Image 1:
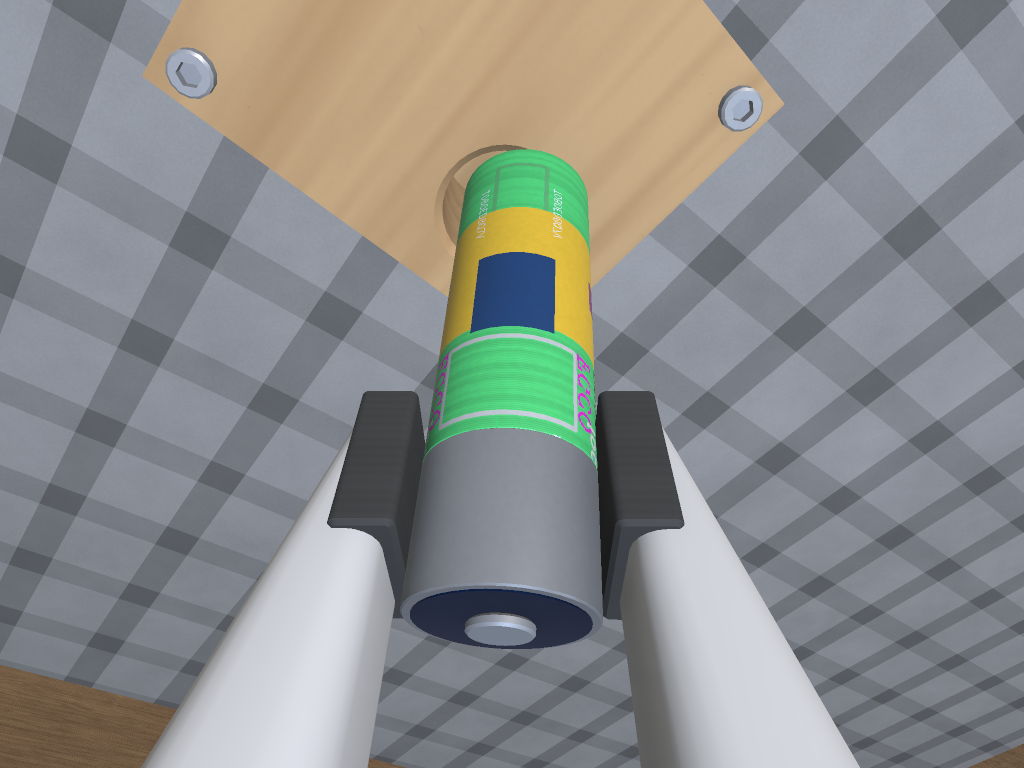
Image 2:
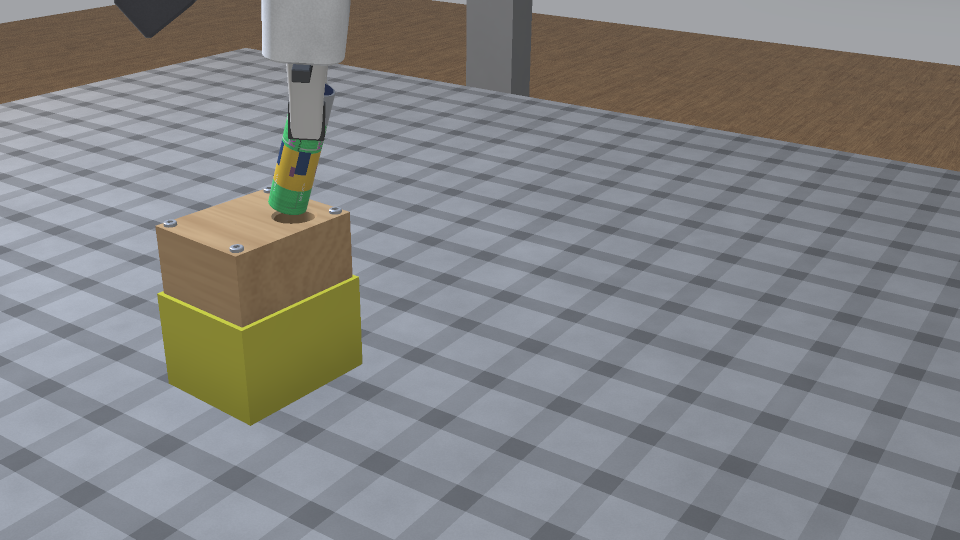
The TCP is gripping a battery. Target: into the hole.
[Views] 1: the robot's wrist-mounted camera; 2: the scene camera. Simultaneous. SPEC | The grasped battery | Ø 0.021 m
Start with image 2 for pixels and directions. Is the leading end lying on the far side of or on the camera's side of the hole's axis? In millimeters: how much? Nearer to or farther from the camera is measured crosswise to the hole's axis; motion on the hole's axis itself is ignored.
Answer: far side, 4 mm

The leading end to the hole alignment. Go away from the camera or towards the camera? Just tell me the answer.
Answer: towards

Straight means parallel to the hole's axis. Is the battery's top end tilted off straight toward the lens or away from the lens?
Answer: Toward the lens, 9 degrees.

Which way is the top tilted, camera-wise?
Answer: Toward the camera.

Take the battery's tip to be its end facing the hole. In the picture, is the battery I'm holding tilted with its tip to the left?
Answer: Yes

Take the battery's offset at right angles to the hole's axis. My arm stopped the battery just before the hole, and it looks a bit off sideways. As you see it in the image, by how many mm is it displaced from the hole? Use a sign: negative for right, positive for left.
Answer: +3 mm

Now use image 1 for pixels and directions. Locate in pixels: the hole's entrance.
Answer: [503, 215]

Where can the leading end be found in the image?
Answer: [525, 203]

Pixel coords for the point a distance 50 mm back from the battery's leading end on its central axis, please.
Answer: [510, 456]

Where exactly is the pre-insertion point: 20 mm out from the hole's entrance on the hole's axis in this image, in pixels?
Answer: [510, 265]

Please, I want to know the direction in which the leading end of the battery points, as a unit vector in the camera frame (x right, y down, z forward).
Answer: [0.05, -0.79, 0.61]

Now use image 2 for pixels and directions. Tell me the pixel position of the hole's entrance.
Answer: [294, 215]

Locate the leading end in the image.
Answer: [287, 205]

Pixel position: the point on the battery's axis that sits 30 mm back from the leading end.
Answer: [299, 156]

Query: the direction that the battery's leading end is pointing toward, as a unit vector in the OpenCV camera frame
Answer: [-0.29, 0.83, 0.48]

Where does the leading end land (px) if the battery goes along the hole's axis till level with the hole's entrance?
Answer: [287, 213]

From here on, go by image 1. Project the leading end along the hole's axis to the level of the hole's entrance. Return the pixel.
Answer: [523, 194]

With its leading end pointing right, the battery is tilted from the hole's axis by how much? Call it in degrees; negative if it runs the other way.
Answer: 9

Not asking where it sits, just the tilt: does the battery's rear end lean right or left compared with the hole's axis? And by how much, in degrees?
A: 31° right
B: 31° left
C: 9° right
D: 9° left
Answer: D
